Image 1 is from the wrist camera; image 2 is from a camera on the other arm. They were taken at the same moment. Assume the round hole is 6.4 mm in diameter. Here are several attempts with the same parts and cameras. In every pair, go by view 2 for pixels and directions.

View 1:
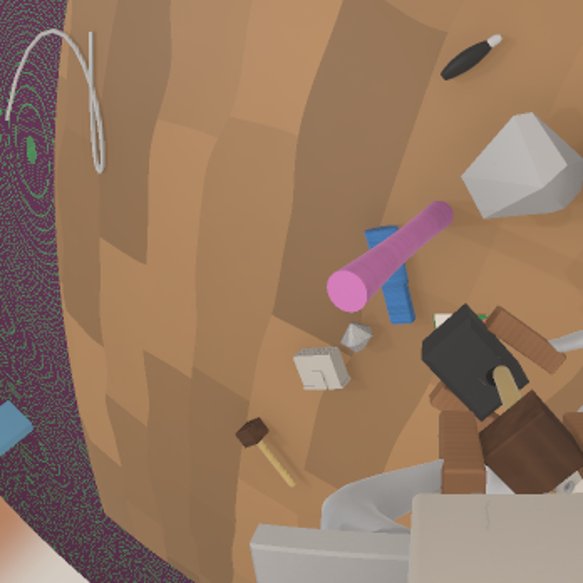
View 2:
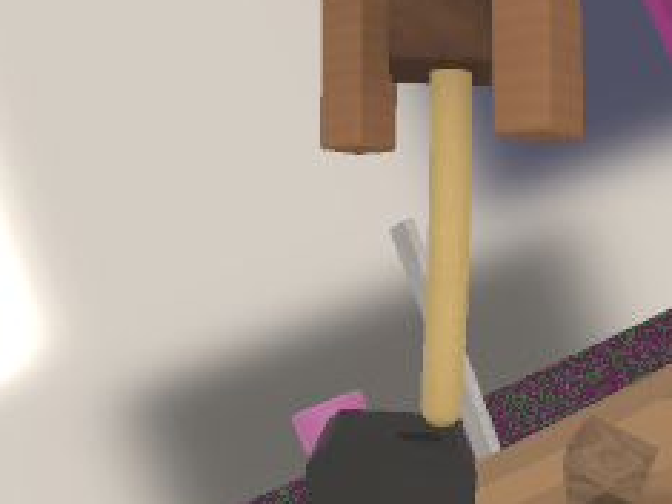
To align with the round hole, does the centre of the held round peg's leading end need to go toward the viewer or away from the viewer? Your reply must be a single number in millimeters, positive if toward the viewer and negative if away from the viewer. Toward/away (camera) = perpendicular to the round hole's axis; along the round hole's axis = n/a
+0.8
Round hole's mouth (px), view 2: [420, 436]
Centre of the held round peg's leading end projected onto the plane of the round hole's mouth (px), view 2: [439, 436]
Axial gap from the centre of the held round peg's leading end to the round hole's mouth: 1.5 mm

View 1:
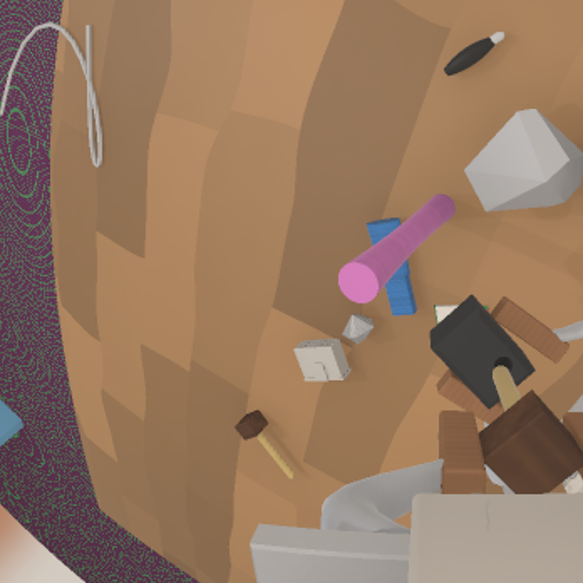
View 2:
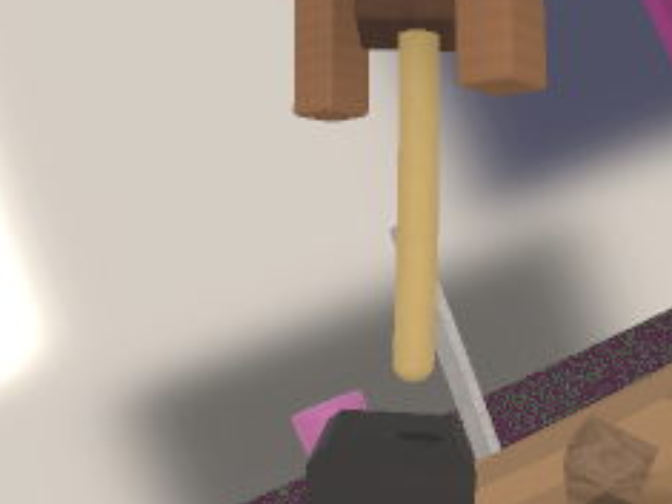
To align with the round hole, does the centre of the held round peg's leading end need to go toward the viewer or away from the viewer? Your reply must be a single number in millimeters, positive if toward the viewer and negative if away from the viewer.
+1.8
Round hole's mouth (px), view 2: [420, 436]
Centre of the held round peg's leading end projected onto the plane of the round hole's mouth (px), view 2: [409, 433]
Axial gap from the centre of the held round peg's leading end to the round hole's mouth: 7.2 mm

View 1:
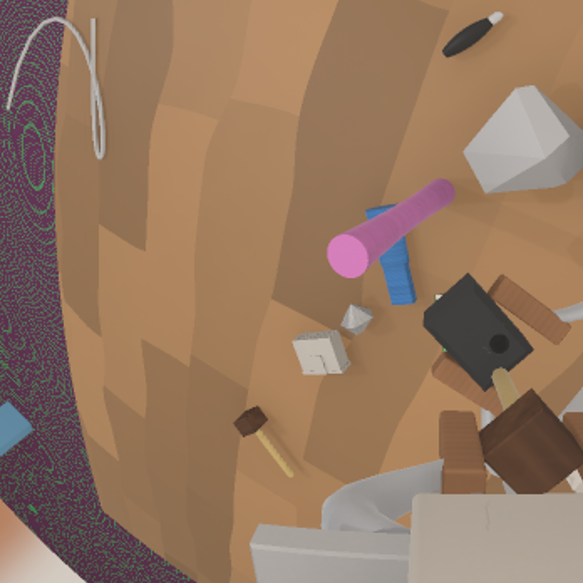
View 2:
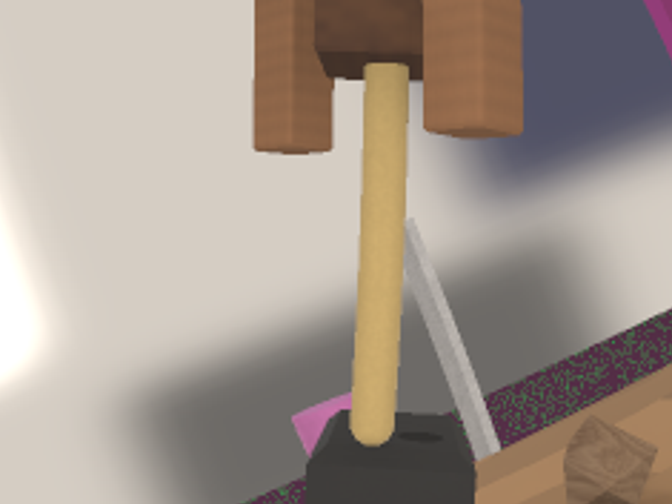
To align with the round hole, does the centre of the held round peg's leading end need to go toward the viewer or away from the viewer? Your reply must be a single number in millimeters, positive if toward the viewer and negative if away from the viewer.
-7.8
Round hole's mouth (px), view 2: [420, 436]
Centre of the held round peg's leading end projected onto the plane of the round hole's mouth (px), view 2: [370, 446]
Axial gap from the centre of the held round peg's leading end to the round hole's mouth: 0.2 mm
